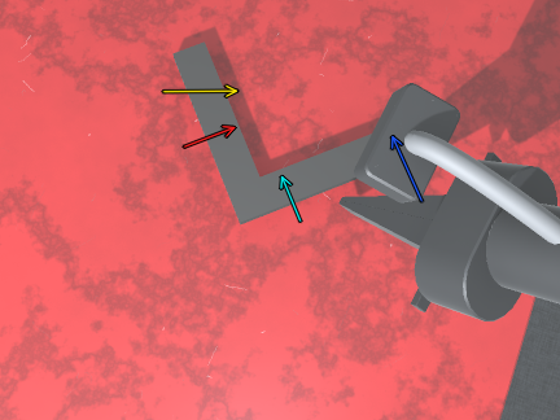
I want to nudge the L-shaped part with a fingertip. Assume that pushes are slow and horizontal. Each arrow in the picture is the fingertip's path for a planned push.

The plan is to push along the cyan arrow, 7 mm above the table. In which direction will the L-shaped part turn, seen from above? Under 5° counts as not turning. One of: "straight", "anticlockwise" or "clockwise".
straight
